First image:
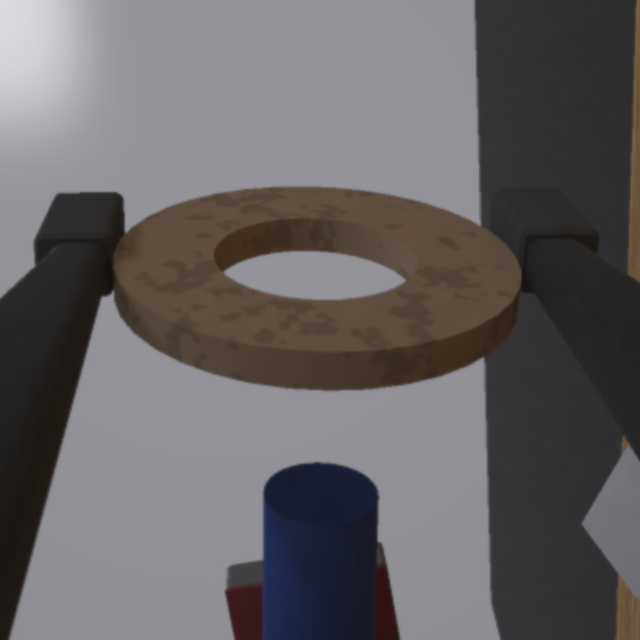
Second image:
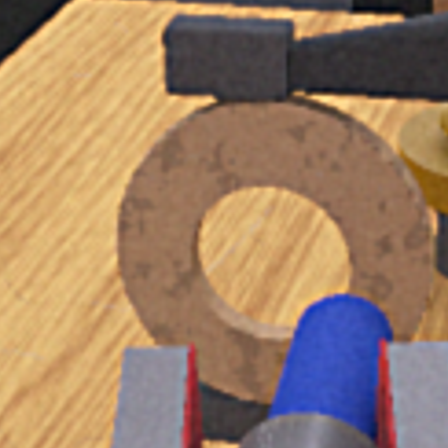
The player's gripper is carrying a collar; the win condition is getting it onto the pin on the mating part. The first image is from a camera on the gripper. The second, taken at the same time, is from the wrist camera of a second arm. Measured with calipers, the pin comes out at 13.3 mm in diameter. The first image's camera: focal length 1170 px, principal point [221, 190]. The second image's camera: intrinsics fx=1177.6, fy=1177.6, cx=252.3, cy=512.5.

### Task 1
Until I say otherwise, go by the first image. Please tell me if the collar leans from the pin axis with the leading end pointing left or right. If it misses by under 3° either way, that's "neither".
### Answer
neither
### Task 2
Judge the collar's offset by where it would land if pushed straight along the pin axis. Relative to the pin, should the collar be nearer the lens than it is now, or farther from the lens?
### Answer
Nearer
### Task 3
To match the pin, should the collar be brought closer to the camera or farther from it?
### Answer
Closer
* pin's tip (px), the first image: [320, 492]
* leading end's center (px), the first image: [313, 290]
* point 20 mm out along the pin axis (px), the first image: [323, 333]
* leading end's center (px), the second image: [269, 266]
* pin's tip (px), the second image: [343, 338]
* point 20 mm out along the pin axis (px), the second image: [359, 272]
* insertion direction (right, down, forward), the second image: [-0.18, 0.60, -0.78]
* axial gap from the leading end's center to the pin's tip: 19.5 mm
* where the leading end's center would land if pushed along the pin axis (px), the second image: [245, 329]
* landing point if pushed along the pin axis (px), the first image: [311, 434]
